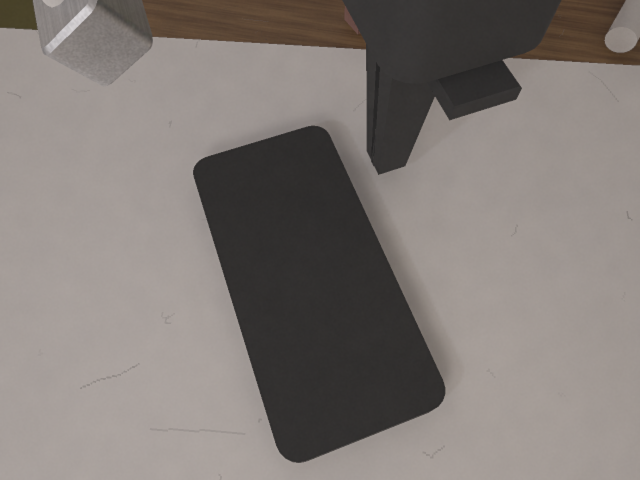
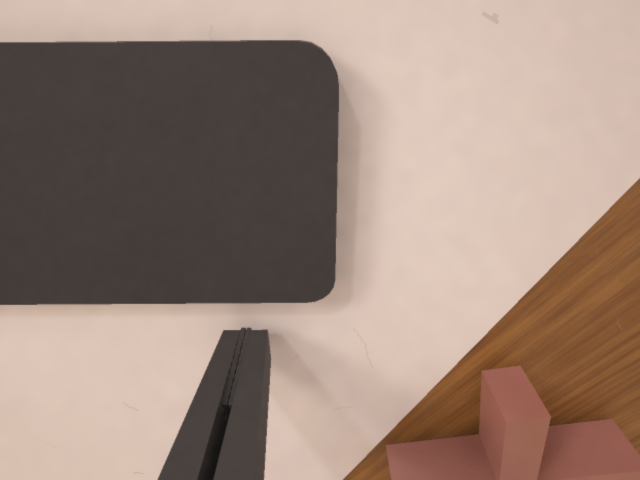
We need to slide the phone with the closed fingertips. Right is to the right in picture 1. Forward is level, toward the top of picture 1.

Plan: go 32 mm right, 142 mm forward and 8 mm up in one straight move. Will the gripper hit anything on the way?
Yes
